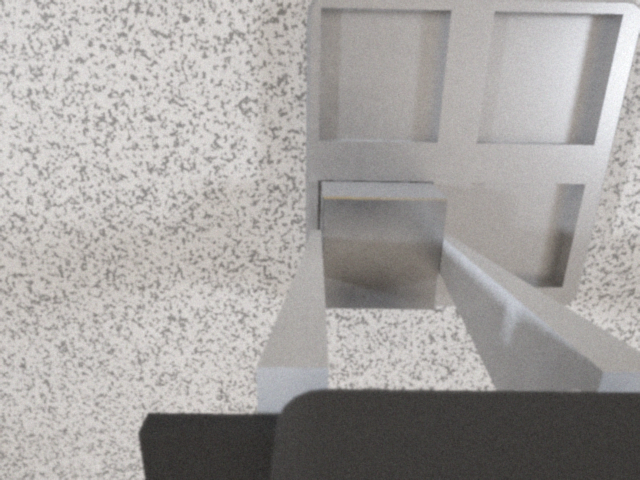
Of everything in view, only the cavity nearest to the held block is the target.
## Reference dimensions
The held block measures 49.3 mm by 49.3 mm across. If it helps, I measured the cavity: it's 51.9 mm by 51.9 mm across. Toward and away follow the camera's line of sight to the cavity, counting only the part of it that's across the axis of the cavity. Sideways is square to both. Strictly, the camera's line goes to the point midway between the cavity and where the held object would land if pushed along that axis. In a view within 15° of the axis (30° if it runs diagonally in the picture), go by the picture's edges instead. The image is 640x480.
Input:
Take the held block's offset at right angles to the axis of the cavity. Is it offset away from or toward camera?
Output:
Toward
